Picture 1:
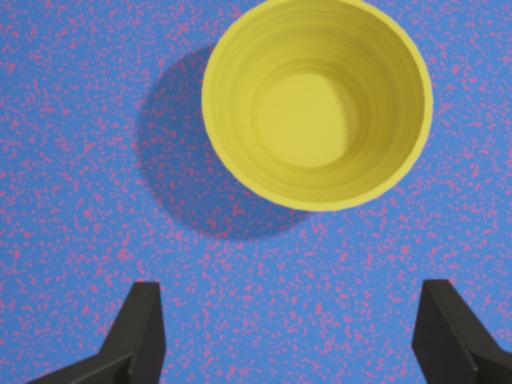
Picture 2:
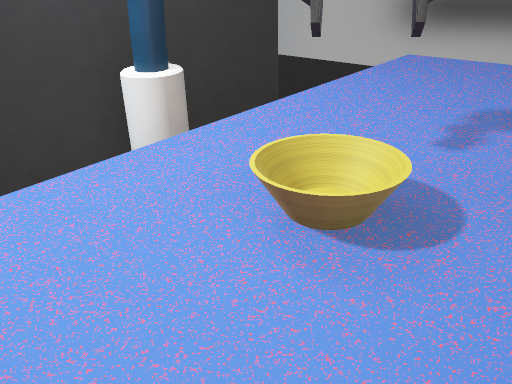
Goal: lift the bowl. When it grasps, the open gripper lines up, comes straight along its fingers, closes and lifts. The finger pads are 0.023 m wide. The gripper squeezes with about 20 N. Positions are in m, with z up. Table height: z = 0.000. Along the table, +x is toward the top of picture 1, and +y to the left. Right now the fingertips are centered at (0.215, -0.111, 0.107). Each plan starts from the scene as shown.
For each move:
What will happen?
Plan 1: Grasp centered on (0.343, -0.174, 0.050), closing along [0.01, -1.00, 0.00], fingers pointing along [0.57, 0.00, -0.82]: The fingers miss it, and close on air.
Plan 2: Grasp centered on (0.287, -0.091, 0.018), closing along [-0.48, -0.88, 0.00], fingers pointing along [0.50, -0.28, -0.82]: A finger hits the bowl on the way in.
